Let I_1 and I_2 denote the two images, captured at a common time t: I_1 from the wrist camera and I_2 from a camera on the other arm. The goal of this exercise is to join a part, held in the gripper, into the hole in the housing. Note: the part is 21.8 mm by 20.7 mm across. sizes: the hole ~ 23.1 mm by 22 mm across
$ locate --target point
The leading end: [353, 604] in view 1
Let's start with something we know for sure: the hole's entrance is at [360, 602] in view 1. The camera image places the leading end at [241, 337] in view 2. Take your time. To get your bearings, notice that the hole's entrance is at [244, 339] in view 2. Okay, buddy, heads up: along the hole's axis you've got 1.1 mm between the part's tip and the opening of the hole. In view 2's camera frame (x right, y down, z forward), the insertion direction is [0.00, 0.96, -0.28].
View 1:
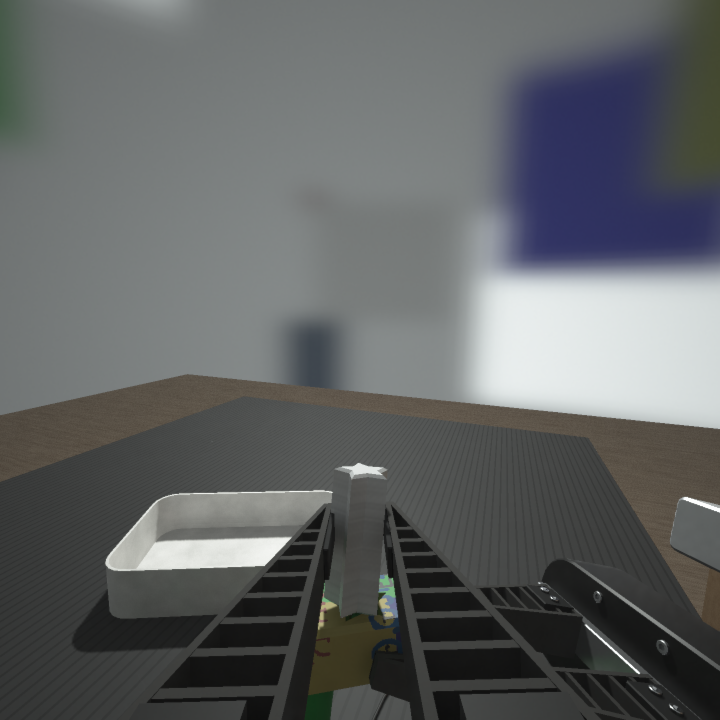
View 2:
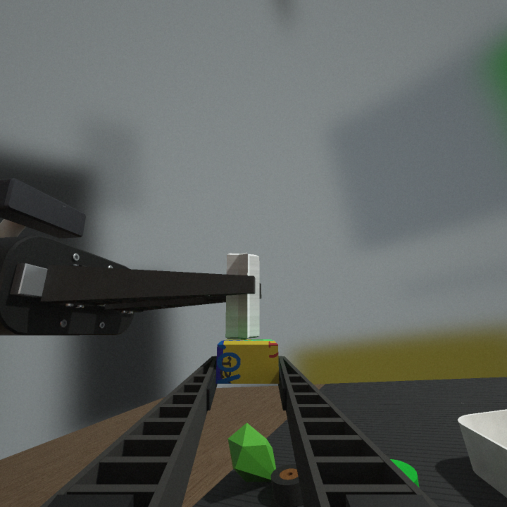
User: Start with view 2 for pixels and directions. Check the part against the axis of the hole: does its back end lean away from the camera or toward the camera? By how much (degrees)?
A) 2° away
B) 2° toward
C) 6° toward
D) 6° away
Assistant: C

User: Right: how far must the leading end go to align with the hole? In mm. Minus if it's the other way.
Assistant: +2.2

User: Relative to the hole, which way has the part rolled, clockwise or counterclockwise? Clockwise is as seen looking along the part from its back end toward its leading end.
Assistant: counterclockwise

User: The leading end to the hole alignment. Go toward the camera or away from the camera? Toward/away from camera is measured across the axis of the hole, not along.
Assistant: toward

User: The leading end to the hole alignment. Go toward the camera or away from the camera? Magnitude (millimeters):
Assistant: 3.2 mm toward

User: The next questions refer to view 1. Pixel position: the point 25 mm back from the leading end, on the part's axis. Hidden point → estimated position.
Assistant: [358, 538]

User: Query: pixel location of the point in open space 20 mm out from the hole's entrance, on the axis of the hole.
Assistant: [358, 551]

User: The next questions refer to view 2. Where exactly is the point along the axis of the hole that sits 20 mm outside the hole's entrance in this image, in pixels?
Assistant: [244, 306]

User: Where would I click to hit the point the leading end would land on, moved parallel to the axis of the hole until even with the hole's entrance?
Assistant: [241, 339]

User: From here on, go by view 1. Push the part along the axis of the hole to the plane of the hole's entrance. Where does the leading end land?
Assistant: [353, 606]

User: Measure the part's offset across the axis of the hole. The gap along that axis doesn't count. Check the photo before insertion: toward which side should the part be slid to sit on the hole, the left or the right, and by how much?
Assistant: The right, 2.8 mm

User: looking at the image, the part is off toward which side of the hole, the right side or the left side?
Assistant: the left side

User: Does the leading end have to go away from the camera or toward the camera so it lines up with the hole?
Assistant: away

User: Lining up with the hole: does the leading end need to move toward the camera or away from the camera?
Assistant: away
